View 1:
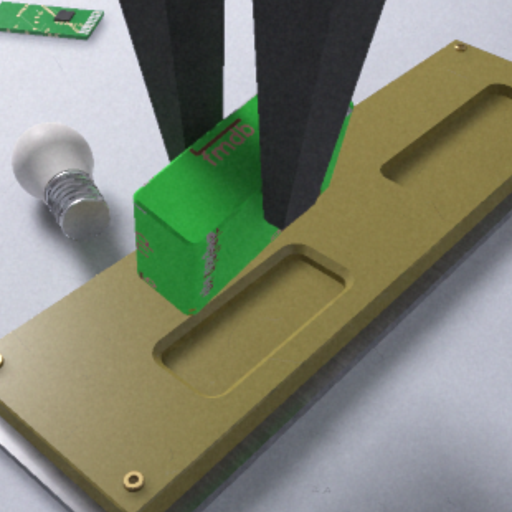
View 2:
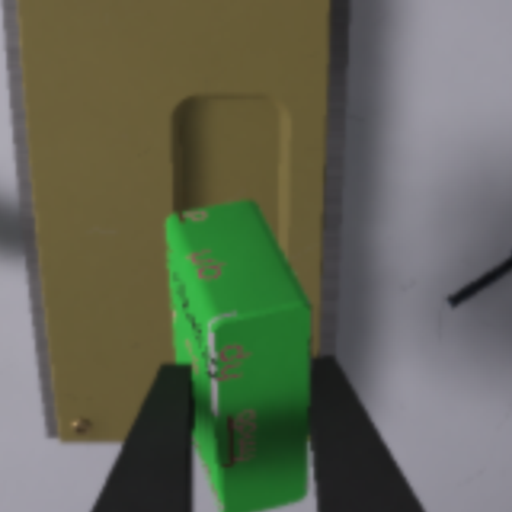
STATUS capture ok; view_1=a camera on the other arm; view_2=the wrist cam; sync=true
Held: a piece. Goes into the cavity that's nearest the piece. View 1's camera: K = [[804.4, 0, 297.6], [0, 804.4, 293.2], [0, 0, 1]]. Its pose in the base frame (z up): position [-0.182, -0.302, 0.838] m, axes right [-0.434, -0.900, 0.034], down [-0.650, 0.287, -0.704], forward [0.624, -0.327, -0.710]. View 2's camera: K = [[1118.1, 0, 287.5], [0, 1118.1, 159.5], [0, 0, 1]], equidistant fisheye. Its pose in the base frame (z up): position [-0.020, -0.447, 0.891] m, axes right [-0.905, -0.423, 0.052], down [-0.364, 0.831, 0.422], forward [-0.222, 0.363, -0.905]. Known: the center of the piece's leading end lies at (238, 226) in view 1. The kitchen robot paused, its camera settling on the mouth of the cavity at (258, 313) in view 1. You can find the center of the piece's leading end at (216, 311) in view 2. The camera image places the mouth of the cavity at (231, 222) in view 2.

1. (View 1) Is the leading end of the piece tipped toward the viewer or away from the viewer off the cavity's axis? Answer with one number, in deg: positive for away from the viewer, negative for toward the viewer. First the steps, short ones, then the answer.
If it were straight, the piece would be seen about 50° from end-on
It's seen about 33° from end-on
Its rear end leans 50 - 33 = 17° toward the viewer, so its leading end points away from the viewer
=> 17

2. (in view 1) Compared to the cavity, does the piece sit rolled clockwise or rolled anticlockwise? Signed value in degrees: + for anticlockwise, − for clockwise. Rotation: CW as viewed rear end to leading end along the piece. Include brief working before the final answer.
Across its leading end, its midline runs from (212, 206) to (263, 246)
Matched to the cavity, that would run from (213, 205) to (262, 247)
So it's rolled about 2° anticlockwise
=> 2

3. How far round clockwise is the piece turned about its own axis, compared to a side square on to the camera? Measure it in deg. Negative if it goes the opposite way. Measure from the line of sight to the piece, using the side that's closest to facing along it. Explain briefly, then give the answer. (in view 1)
Across its leading end, its midline runs from (212, 206) to (263, 246)
Square to the camera, that would run from (204, 221) to (271, 231)
So it's rolled about 34° clockwise
=> 34

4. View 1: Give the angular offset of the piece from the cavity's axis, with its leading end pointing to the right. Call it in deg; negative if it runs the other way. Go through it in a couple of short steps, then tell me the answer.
Leading end at (238, 226)
20 mm back along its center line: (246, 170)
If it were straight, that would be at (236, 147)
The difference has a component of 10.4 px to the right
At about 5.2 px/mm, that's 10.4 / 5.2 = 2.0 mm
Its rear end leans asin(2.0 / 20) = 6° that way, so its leading end points to the left
=> -6

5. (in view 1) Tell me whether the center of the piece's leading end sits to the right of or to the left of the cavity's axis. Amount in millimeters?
left, 4.2 mm

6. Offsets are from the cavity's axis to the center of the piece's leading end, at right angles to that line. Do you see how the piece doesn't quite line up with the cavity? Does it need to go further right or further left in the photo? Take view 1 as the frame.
It needs to go further right.
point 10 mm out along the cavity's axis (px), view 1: (258, 283)
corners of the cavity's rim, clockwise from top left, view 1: (153, 352), (295, 244), (352, 277), (213, 396)
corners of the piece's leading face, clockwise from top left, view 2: (167, 215), (253, 198), (257, 393), (183, 410)
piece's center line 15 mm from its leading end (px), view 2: (241, 369)
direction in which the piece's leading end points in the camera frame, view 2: [-0.32, -0.53, 0.78]
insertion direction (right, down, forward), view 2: [-0.05, -0.42, 0.91]
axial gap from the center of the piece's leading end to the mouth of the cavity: 27.3 mm
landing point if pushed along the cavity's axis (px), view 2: (216, 236)
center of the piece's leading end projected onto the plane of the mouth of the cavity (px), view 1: (240, 314)

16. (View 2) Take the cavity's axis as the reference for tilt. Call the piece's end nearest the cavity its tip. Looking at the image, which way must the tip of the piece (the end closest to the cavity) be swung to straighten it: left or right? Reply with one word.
right

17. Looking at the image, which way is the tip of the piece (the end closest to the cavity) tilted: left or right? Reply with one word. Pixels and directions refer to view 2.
left
